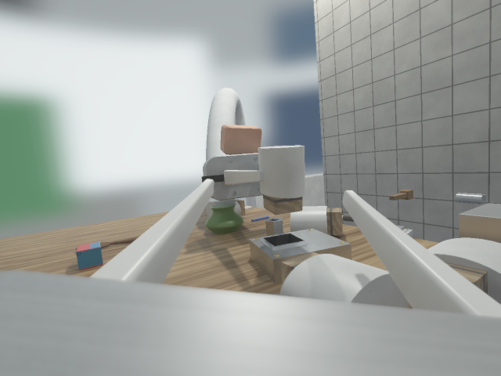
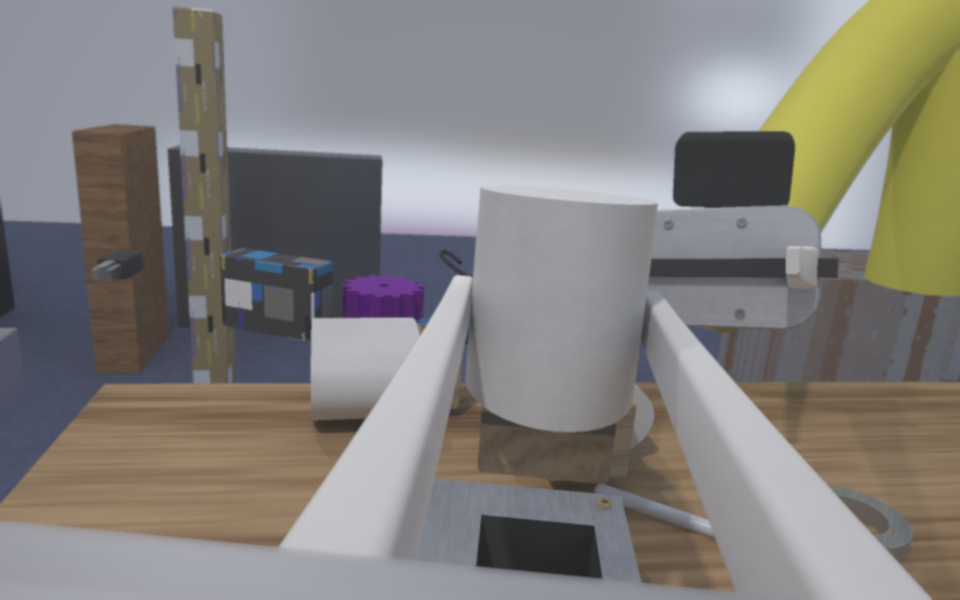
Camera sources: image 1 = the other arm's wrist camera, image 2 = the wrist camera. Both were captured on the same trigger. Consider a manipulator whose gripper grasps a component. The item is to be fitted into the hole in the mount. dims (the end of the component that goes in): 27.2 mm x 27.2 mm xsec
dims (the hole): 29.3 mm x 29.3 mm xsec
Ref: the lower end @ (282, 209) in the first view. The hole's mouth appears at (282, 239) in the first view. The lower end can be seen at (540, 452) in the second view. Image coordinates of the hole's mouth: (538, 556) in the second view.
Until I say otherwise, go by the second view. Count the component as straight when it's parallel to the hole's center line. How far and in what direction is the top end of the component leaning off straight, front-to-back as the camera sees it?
5.2° away from the camera
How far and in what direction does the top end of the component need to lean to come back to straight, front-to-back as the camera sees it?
5.2° toward the camera
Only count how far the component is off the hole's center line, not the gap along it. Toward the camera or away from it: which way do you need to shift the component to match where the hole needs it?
Away
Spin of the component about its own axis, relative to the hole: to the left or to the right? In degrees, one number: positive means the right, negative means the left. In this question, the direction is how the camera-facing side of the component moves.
0.0
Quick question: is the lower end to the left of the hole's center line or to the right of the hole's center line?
Left
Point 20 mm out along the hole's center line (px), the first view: (281, 218)
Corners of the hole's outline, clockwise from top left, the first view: (262, 238), (290, 233), (304, 240), (274, 246)
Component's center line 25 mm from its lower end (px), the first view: (281, 183)
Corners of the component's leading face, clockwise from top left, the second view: (486, 425), (592, 435), (604, 484), (480, 472)
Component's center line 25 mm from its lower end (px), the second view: (551, 345)
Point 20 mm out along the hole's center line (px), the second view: (546, 482)
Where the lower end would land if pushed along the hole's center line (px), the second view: (529, 557)
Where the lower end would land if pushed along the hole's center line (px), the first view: (284, 238)
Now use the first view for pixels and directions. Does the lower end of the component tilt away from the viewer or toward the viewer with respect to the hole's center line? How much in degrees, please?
4.9 deg away
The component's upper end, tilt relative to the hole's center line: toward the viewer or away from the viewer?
Toward
